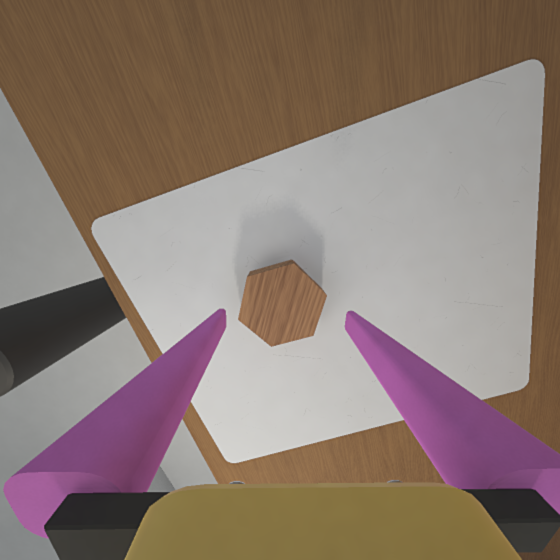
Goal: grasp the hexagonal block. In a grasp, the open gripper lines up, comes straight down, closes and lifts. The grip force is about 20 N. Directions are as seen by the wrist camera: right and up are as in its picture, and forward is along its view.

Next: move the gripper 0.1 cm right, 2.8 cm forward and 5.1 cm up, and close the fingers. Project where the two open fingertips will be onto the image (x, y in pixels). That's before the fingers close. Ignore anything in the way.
(236, 256) and (336, 258)

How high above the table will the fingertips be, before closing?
1.4 cm

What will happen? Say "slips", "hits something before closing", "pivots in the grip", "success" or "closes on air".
slips
